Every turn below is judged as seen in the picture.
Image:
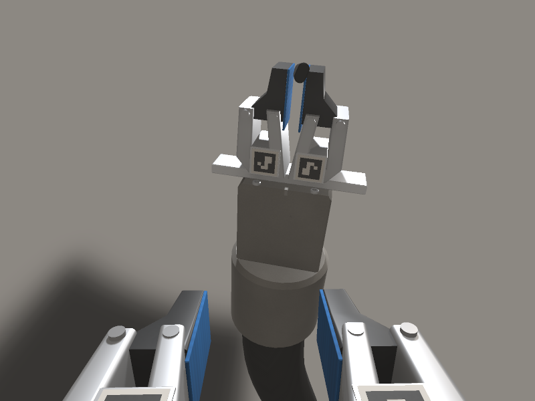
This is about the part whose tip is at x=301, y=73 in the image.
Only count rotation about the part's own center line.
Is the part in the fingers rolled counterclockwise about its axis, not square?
no
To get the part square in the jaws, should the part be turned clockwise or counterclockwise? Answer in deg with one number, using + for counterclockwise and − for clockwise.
18
